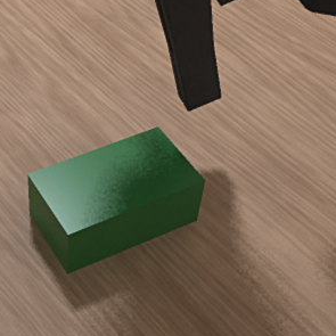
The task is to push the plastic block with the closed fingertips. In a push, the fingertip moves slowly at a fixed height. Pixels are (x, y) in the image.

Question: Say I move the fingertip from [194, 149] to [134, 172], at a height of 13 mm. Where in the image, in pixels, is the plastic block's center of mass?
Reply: [114, 197]

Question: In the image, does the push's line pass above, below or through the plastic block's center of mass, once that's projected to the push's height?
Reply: Above it

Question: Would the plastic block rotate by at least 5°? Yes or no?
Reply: Yes
